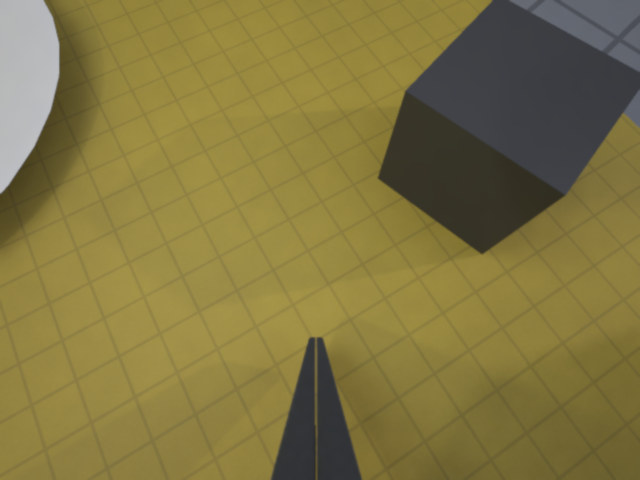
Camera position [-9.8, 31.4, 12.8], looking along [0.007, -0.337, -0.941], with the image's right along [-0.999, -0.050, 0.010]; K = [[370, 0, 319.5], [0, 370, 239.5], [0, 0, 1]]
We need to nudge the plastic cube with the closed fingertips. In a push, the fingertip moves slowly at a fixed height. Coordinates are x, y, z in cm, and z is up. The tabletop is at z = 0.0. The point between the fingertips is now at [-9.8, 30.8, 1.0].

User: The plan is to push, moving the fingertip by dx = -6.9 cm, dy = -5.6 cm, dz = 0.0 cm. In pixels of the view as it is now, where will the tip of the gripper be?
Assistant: [518, 196]

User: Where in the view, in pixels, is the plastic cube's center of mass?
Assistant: [489, 136]

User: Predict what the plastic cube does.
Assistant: It slides, and turns counterclockwise by about 35° (seen from above).
